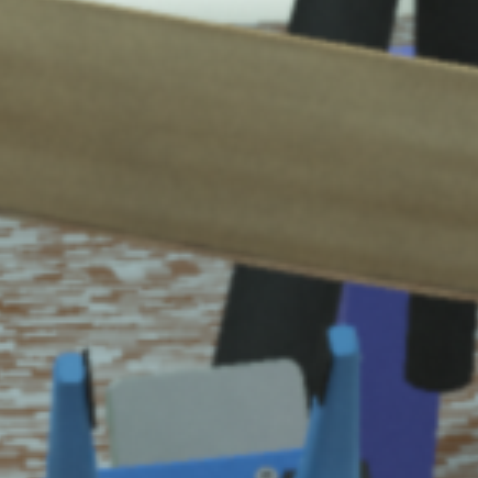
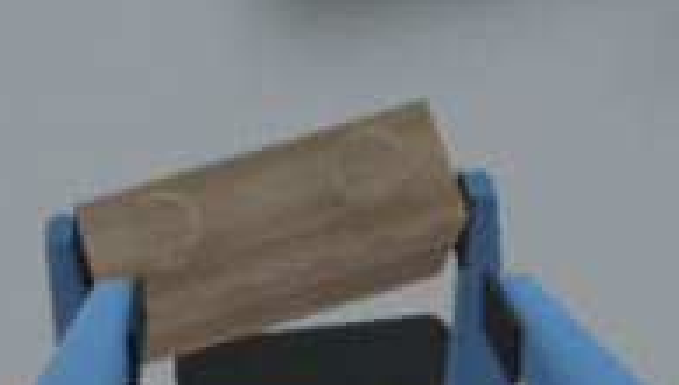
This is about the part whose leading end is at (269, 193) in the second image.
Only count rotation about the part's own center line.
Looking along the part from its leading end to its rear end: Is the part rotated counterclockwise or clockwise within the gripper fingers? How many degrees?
Counterclockwise, 11 degrees

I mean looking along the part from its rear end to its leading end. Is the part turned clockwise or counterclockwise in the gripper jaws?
Clockwise
